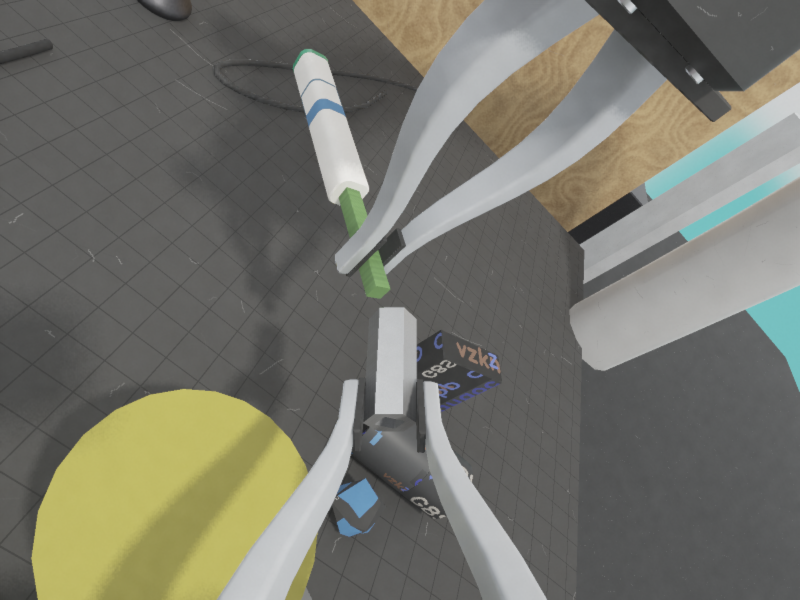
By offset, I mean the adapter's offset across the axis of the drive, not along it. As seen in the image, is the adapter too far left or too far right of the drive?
Too far right
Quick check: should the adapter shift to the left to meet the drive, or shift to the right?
It should shift to the left.
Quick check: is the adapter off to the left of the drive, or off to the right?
It's off to the right.
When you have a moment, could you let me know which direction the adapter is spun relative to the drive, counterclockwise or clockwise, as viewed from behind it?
Counterclockwise
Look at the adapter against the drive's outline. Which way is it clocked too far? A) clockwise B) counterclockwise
B
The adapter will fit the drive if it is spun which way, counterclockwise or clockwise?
clockwise
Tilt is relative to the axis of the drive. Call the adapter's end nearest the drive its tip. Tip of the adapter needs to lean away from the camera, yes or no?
No
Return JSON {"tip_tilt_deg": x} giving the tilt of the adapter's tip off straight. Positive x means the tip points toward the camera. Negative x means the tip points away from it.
{"tip_tilt_deg": -6}
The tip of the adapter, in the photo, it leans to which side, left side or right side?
right
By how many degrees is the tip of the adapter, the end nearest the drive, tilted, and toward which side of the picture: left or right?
16° to the right
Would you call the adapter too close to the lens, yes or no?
Yes
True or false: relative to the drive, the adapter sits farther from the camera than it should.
False
